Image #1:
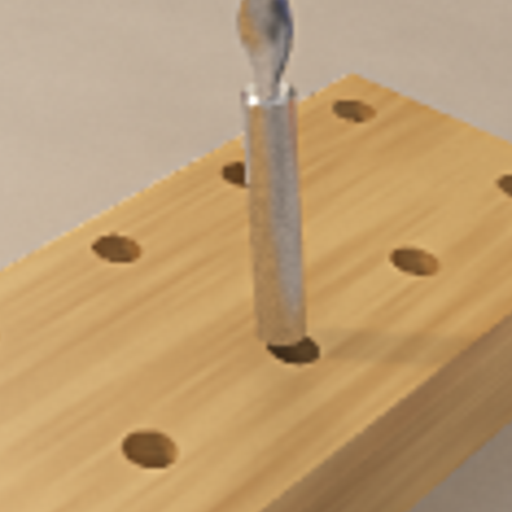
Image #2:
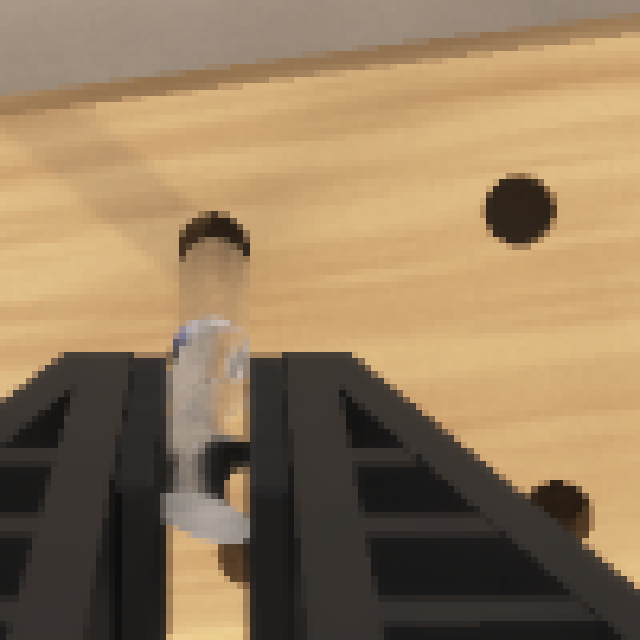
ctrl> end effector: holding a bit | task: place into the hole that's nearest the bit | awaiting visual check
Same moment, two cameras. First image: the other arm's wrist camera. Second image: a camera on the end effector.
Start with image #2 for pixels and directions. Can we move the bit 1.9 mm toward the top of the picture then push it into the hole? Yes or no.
No. Tilt the bit's back end 6° to the left and 10° toward the top of the picture, pivoting on its leading end. Then make that move, and push it straight in.
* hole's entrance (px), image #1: (293, 347)
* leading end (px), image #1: (281, 335)
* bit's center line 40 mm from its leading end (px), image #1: (264, 25)
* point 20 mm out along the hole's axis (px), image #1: (322, 205)
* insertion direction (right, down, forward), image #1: [-0.05, 0.84, 0.54]
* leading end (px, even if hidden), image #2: (214, 269)
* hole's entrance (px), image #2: (213, 248)
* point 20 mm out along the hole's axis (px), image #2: (183, 252)
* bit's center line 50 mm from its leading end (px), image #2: (208, 419)
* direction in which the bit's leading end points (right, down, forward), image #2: [-0.03, -0.15, 0.99]
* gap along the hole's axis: 0.6 mm
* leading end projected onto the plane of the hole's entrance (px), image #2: (214, 269)
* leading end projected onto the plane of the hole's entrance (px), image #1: (280, 340)
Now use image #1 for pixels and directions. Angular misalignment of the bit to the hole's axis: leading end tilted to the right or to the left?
right
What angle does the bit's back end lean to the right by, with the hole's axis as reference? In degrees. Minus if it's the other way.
-12
